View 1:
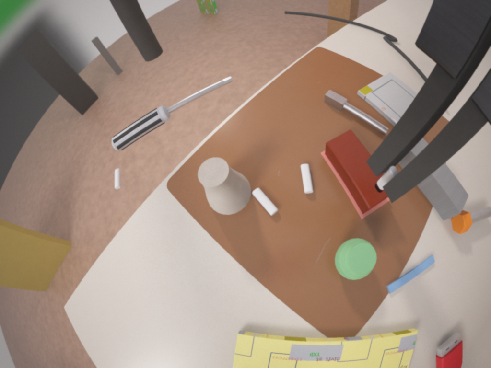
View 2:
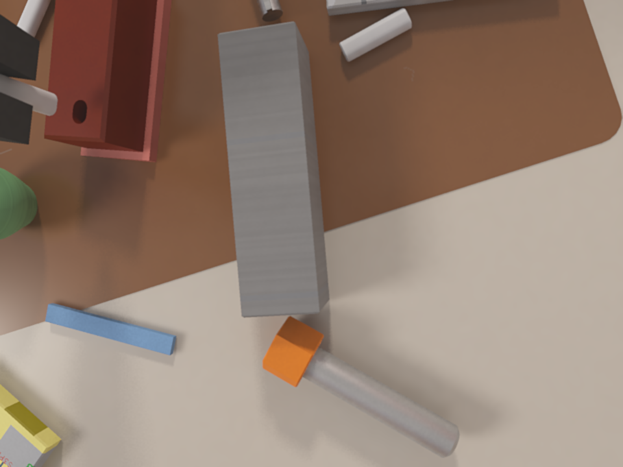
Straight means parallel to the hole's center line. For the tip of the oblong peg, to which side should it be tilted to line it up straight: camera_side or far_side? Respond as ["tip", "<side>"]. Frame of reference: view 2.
["tip", "camera_side"]

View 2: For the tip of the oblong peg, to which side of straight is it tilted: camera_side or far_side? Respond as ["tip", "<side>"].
["tip", "far_side"]

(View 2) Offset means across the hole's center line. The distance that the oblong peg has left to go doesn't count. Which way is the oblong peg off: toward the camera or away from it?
Away from the camera, 2.1 mm.
